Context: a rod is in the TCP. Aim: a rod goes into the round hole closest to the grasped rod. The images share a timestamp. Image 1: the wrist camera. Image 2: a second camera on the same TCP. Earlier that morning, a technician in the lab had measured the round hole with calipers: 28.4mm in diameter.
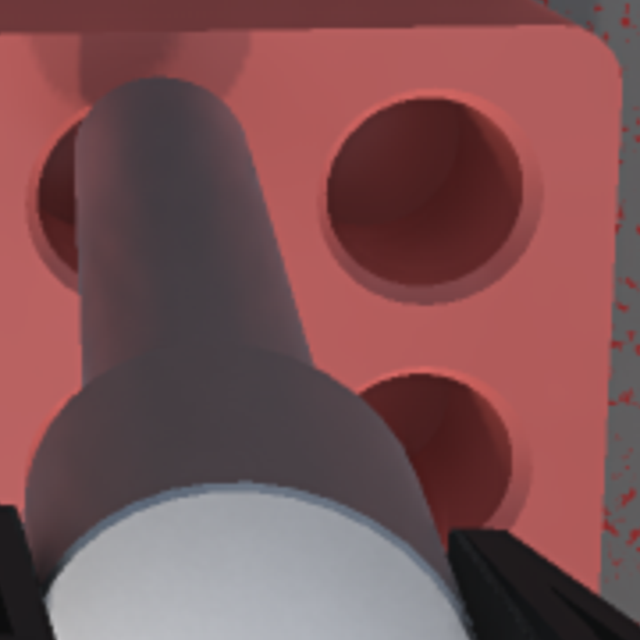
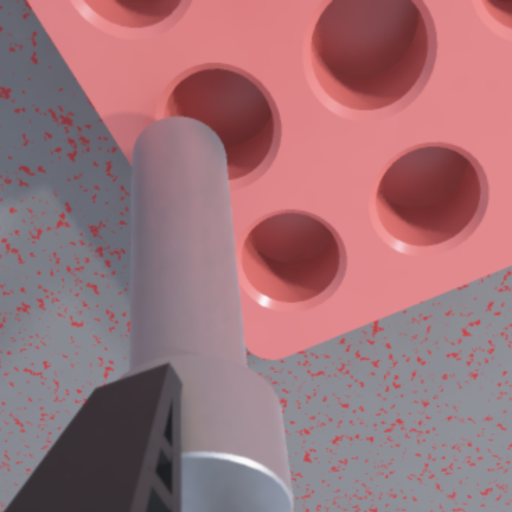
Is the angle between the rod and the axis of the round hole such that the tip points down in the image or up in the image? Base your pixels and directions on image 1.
up
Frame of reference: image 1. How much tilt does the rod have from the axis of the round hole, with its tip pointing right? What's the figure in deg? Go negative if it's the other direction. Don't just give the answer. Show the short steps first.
Tip at (161, 158)
50 mm back along its center line: (189, 328)
If it were straight, that would be at (271, 317)
The difference has a component of 79.8 px left
At about 9.14 px/mm, that's 79.8 / 9.14 = 8.7 mm
Its rear end leans asin(8.7 / 50) = 10° that way, so its tip points right
Answer: +10
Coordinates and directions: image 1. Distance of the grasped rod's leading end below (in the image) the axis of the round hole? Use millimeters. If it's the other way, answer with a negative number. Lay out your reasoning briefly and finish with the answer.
Tip at (161, 158), round hole at (138, 202)
Gap along the axis ≈ 9.8 mm
Pushed straight in, it lands at (144, 135)
Its miss has a component of 67.4 px up in the image
Scale that way ≈ 6.73 px/mm
Offset = 67.4 / 6.73 = 10.0 mm
Answer: -10.0
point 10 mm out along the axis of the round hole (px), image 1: (155, 229)
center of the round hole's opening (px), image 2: (218, 130)
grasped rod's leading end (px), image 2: (179, 161)
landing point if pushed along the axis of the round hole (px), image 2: (183, 144)
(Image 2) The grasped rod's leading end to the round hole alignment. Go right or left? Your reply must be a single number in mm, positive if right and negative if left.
+8.1
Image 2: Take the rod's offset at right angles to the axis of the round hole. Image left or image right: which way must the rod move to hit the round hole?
Image right
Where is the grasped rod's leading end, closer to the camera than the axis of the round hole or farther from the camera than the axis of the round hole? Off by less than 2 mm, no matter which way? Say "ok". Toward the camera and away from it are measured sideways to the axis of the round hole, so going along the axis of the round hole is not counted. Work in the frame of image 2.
farther
